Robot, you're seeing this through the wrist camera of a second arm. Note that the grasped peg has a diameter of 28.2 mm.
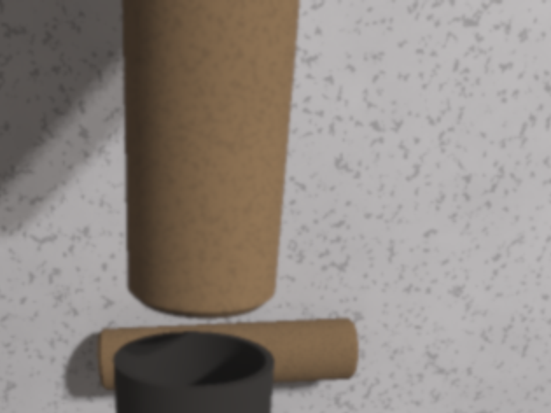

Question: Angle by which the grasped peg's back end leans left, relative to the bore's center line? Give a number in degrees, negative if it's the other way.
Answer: -1
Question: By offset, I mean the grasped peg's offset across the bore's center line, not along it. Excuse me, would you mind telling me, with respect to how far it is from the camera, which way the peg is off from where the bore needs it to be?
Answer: Too far from the camera
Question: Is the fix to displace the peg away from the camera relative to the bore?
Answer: No
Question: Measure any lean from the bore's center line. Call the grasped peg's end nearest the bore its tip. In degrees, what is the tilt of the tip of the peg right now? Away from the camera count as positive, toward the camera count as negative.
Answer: +3°
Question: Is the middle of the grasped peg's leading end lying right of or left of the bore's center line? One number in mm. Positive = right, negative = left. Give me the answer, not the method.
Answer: 1.2
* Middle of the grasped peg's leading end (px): (200, 296)
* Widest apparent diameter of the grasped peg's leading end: 126 px
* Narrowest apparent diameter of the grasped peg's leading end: 41 px
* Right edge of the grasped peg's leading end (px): (263, 298)
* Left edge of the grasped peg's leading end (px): (138, 295)
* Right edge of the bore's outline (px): (266, 358)
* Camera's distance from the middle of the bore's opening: 14.1 cm
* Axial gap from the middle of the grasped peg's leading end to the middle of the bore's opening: 11.5 mm
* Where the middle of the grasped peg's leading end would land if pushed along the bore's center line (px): (199, 353)
